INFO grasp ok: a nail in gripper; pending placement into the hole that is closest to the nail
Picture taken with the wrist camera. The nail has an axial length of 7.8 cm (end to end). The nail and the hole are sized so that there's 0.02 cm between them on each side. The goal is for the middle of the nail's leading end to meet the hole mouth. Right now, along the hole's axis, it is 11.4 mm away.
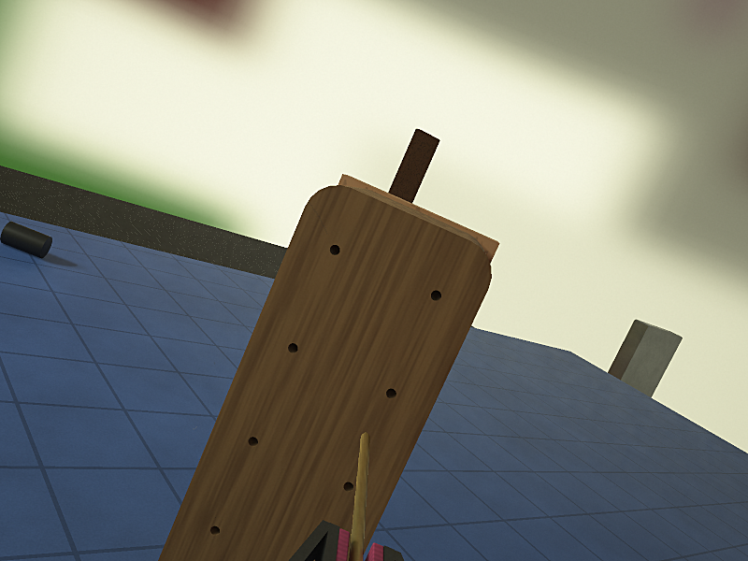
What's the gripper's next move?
Tilt the nail's tail end 6° left, pivoting on its tip. Shift the nail 2.5 mm right and 7.6 mm closer to the camera. Then slide it straight in.
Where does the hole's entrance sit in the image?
(391, 393)
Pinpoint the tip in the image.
(365, 432)
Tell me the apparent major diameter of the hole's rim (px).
10
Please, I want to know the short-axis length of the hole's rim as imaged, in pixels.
10
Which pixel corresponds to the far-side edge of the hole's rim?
(389, 398)
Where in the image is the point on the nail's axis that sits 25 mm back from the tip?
(362, 477)
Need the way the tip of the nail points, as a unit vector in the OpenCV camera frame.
[0.02, -0.13, 0.99]
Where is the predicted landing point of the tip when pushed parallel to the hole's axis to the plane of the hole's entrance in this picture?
(371, 417)
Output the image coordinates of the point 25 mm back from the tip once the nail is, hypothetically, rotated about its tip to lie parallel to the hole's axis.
(349, 474)
